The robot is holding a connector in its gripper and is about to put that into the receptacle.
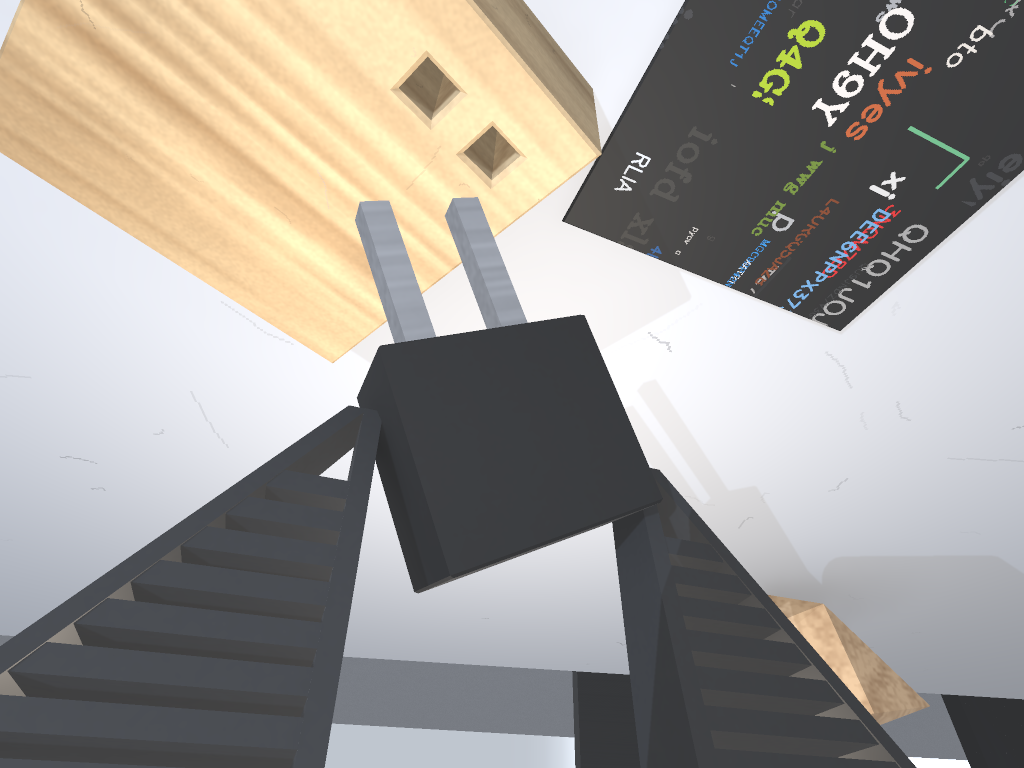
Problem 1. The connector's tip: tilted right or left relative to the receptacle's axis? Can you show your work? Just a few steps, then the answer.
Tip at [418, 208]
30 mm back along its center line: [497, 427]
If it were straight, that would be at [373, 385]
The difference has a component of 136.5 px right
At about 9.78 px/mm, that's 136.5 / 9.78 = 14.0 mm
Its rear end leans asin(14.0 / 30) = 28° that way, so its tip points left
=> Left

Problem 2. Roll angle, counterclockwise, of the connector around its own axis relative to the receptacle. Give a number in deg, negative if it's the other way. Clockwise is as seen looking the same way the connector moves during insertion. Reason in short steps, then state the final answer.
Across its tip, its midline runs from [357, 211] to [473, 206]
Matched to the receptacle, that would run from [370, 190] to [458, 223]
So it's rolled about 28° counterclockwise
=> 28

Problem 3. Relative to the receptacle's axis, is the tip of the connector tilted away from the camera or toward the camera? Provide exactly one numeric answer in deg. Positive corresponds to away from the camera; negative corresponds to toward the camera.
-18

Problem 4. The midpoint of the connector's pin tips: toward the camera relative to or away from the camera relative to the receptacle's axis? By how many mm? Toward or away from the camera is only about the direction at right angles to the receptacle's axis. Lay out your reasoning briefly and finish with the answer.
Tip at [418, 208], receptacle at [461, 125]
Gap along the axis ≈ 14.9 mm
Pushed straight in, it lands at [432, 151]
Its miss has a component of 33.2 px away from the camera
Scale that way ≈ 6.79 px/mm
Offset = 33.2 / 6.79 = 4.9 mm
=> Away, 4.9 mm

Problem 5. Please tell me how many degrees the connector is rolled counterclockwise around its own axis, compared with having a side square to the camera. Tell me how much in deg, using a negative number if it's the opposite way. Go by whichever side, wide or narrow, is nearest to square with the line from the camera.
-27
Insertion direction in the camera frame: [0.03, -0.74, 0.67]
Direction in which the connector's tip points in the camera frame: [-0.34, -0.90, 0.27]
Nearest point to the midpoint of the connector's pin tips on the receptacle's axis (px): [450, 181]
